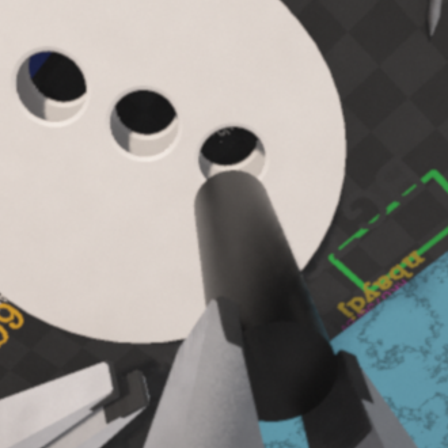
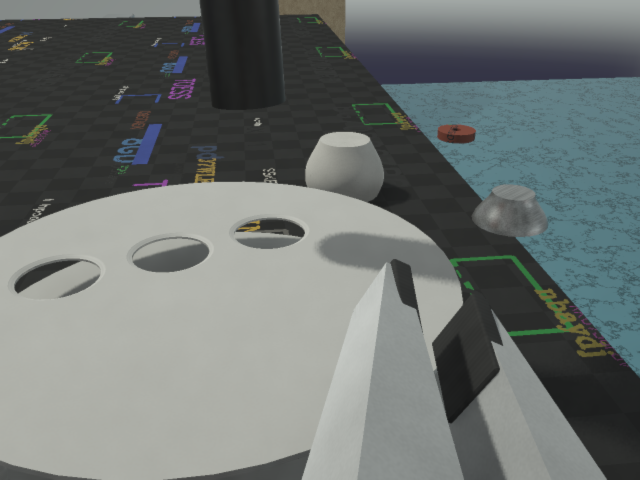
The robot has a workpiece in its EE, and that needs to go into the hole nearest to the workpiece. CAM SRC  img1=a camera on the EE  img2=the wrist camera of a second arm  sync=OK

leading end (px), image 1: [231, 206]
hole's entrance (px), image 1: [232, 159]
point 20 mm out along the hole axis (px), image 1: [235, 176]
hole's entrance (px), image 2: [269, 230]
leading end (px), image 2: [248, 102]
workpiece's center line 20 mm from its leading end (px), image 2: [243, 51]
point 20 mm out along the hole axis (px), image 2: [267, 189]
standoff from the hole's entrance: 58.5 mm
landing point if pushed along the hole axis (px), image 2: [255, 231]
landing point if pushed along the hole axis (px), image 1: [221, 152]
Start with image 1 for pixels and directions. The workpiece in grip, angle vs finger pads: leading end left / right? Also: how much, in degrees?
right, 1 degree
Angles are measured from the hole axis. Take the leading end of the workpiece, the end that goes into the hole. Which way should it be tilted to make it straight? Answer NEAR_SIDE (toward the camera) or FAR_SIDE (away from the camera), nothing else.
NEAR_SIDE
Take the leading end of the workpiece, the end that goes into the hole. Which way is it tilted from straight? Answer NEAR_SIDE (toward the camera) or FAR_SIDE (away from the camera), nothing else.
FAR_SIDE
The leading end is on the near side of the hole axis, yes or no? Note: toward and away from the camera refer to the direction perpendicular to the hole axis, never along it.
yes
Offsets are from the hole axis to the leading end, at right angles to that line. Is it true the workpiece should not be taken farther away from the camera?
No
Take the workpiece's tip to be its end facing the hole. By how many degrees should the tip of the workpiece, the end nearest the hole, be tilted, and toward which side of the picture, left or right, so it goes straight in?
2° to the right
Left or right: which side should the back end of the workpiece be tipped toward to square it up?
Left
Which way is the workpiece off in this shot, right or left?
It's off to the left.
